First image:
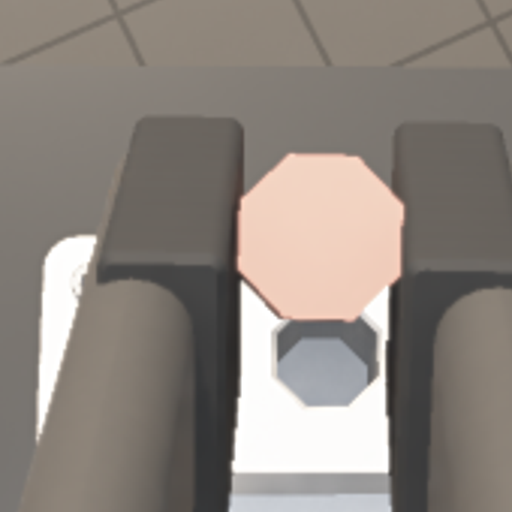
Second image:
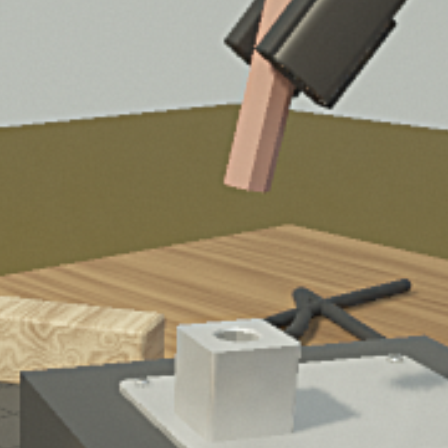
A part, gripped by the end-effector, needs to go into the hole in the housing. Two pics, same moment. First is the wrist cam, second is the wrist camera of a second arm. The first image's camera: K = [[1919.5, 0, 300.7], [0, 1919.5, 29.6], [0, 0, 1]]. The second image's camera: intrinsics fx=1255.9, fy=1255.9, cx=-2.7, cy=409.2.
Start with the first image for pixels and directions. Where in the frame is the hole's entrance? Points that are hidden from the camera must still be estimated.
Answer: (327, 353)
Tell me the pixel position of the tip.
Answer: (304, 260)
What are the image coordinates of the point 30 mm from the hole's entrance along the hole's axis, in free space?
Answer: (341, 293)
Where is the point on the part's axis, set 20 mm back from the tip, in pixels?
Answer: (310, 251)
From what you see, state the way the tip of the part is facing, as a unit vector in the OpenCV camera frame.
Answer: [-0.02, 0.15, 0.99]
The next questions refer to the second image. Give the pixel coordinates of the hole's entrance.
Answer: (237, 334)
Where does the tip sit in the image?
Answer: (246, 187)
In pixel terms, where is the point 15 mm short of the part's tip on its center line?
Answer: (262, 121)
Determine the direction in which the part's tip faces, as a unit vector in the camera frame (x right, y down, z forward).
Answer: [-0.17, 0.94, 0.30]
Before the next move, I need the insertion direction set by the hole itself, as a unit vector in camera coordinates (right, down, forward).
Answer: [0.01, 0.94, 0.35]
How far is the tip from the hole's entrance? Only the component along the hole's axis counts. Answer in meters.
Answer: 0.0365 m
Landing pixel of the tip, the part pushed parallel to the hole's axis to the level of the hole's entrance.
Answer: (237, 339)
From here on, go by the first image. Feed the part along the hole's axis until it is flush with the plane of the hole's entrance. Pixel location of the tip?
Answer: (294, 339)
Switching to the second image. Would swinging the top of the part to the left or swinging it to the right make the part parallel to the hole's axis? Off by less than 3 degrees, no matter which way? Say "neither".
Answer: Left
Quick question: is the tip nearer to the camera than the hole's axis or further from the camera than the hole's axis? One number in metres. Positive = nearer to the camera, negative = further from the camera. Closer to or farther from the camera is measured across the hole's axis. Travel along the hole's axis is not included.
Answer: 0.0036
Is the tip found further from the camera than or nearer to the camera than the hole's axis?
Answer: Nearer
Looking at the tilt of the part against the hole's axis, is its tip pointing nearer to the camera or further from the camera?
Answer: Nearer
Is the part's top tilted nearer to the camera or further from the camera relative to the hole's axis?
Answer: Further
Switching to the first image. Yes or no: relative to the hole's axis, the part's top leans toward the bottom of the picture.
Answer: Yes
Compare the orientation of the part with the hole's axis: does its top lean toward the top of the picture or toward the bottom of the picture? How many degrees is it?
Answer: 11 degrees down
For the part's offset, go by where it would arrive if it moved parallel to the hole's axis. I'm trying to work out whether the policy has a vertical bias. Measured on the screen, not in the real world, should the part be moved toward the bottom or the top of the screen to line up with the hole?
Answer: Bottom
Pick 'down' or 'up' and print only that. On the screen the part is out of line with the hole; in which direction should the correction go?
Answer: down
